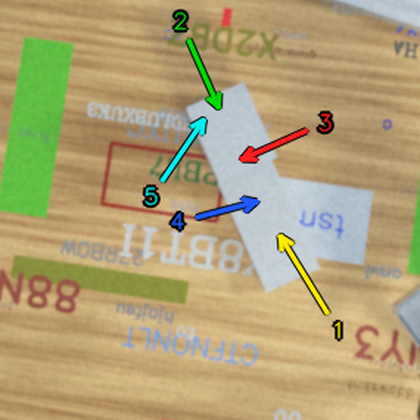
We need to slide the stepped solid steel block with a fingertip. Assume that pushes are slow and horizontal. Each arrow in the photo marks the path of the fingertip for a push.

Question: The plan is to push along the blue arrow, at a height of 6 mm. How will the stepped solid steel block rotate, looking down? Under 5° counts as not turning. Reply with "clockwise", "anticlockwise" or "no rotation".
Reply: anticlockwise
